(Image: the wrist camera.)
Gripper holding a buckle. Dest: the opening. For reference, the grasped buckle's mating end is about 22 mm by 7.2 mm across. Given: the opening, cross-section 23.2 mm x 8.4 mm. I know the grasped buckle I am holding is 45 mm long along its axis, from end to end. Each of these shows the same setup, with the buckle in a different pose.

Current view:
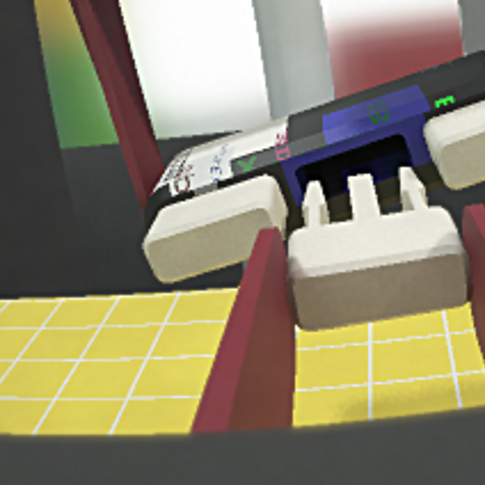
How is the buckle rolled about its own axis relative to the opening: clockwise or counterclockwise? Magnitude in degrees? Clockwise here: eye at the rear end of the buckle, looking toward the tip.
Clockwise, 10°
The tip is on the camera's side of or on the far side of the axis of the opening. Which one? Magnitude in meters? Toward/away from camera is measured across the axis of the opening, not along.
Far side, 0.0023 m
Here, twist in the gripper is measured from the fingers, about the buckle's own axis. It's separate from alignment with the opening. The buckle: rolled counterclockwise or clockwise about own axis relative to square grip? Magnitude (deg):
Counterclockwise, 3°
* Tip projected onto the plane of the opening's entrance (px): (359, 179)

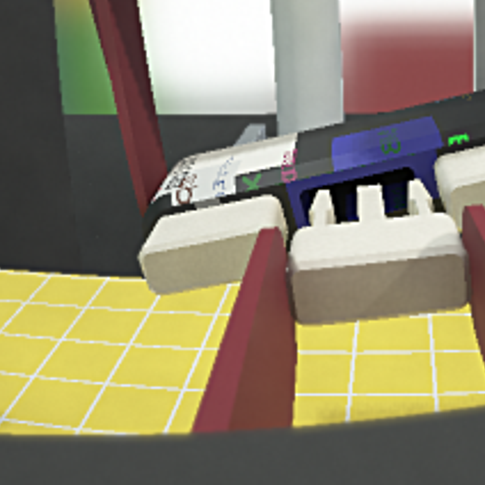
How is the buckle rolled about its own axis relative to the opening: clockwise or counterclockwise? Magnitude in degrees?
Clockwise, 7°
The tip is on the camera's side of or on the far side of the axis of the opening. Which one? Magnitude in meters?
Camera's side, 0.0003 m
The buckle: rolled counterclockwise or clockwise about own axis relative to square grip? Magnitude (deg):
0°
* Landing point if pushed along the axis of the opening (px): (369, 196)

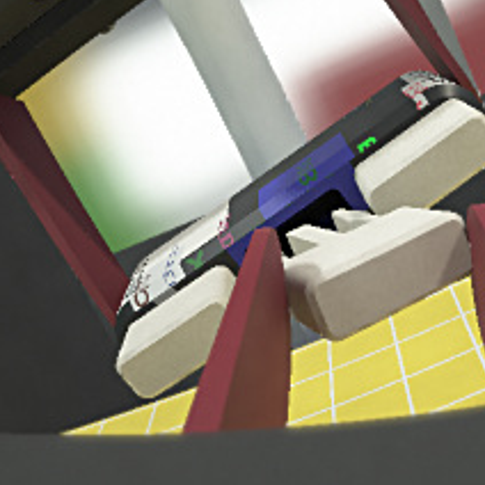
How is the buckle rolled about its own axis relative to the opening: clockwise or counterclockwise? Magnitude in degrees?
Clockwise, 16°
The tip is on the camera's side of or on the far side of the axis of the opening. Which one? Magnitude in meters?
Far side, 0.0002 m
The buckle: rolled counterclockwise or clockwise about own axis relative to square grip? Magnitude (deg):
Counterclockwise, 15°
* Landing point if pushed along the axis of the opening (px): (300, 236)

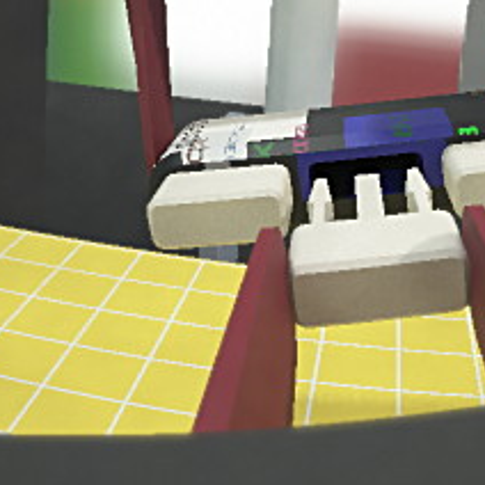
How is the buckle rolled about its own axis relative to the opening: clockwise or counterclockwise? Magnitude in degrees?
0°
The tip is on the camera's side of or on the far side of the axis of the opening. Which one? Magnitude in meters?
0.0000 m
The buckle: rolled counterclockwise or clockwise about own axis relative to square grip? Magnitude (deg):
0°
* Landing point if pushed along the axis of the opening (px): (366, 177)

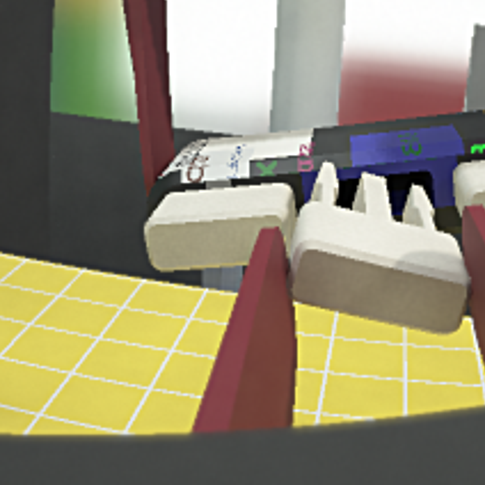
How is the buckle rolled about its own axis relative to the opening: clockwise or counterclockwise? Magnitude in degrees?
Clockwise, 22°
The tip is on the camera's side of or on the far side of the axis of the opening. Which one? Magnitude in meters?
Camera's side, 0.0016 m
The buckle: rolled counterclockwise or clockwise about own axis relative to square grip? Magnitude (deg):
Clockwise, 22°
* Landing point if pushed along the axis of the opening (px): (368, 189)

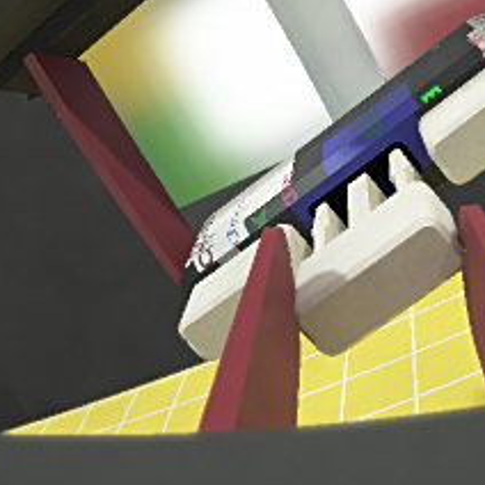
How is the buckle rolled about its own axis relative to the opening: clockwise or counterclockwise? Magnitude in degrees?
0°
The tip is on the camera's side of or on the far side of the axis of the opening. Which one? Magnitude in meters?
Far side, 0.0002 m
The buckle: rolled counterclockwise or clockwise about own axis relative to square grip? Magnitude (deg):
Counterclockwise, 32°
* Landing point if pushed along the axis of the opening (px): (367, 191)

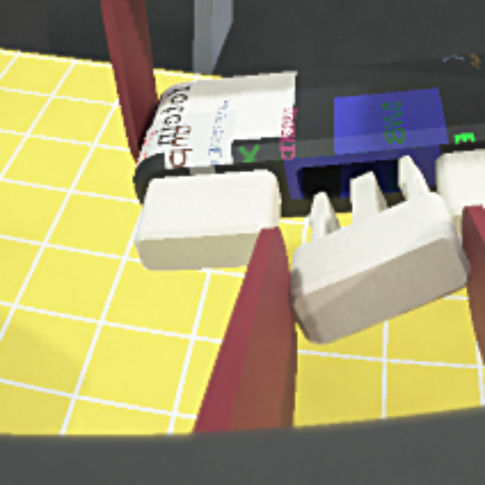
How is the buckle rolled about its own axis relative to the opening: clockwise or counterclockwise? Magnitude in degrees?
Counterclockwise, 18°
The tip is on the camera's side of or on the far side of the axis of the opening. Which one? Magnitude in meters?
Camera's side, 0.0001 m
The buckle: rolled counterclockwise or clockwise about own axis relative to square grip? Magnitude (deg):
Counterclockwise, 18°
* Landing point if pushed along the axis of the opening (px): (368, 178)

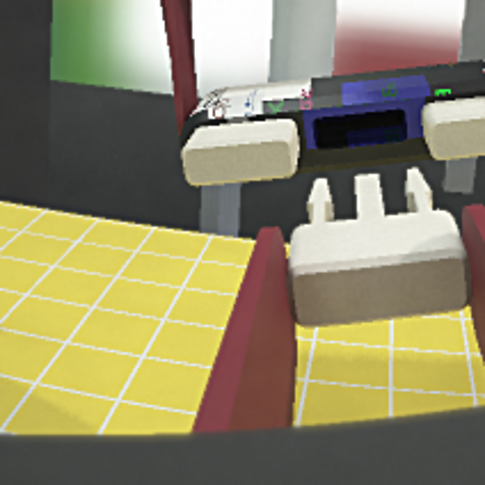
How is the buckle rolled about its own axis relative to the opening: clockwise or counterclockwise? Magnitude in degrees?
0°
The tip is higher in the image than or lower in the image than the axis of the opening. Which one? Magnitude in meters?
Lower, 0.0004 m
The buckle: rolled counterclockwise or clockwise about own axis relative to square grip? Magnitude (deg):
0°
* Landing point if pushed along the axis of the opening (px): (361, 131)
